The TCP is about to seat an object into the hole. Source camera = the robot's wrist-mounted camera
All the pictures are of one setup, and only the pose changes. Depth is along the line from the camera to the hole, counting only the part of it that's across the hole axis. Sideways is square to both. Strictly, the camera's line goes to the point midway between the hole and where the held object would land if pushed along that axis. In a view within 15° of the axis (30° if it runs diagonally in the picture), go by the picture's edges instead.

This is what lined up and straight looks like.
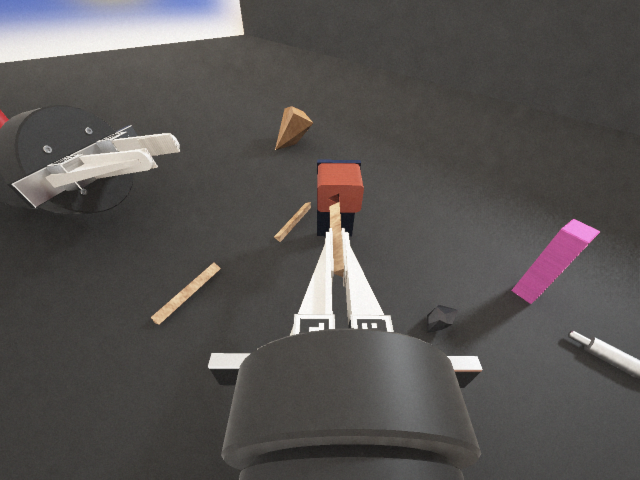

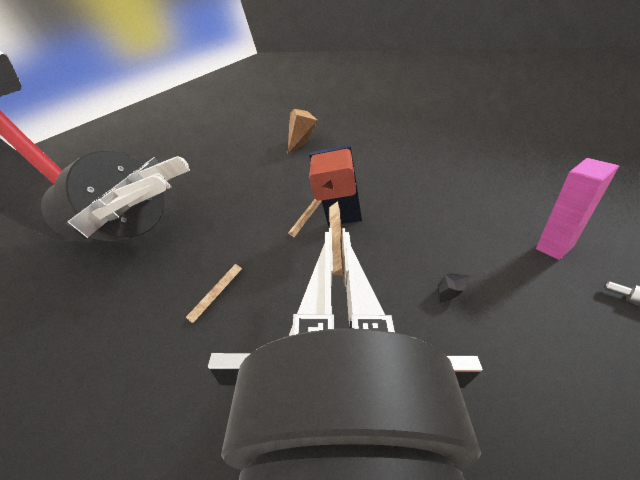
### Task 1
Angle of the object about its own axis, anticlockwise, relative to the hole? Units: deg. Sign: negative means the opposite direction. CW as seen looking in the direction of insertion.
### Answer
0
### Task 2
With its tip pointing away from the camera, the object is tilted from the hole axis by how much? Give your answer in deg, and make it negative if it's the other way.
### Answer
0
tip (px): (335, 206)
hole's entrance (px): (328, 185)
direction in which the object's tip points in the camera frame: [0.01, -0.69, 0.72]

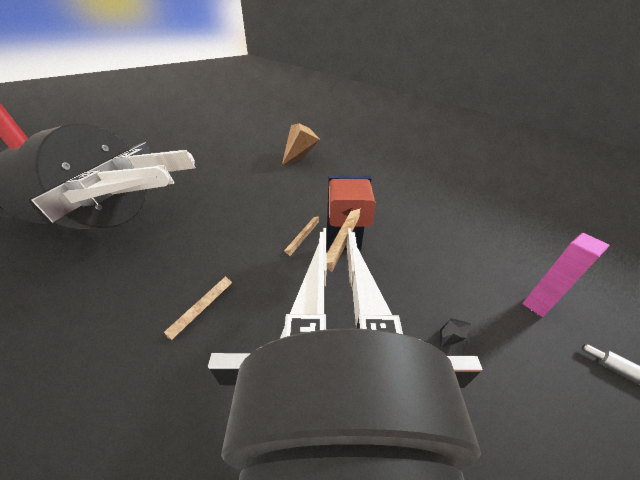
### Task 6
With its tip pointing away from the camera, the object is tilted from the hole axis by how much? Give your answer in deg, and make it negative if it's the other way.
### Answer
9
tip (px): (356, 212)
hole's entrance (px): (347, 213)
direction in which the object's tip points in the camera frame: [0.35, -0.56, 0.75]

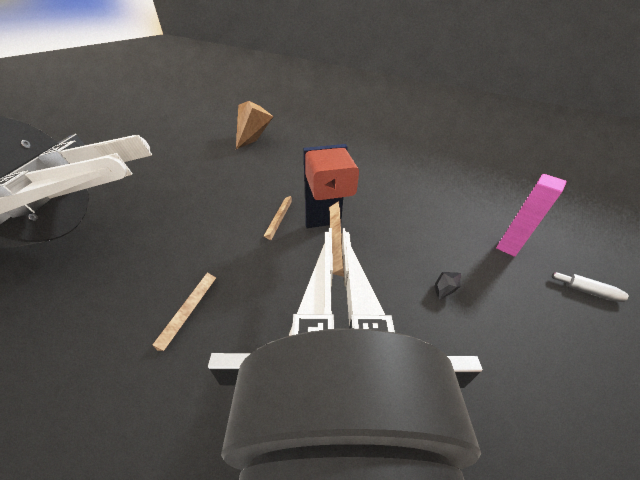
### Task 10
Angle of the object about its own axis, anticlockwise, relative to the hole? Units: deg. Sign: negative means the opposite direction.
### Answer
10
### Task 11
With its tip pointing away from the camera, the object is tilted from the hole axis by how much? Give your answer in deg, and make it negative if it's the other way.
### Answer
5
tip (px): (335, 206)
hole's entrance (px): (331, 184)
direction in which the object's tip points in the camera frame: [0.01, -0.69, 0.72]
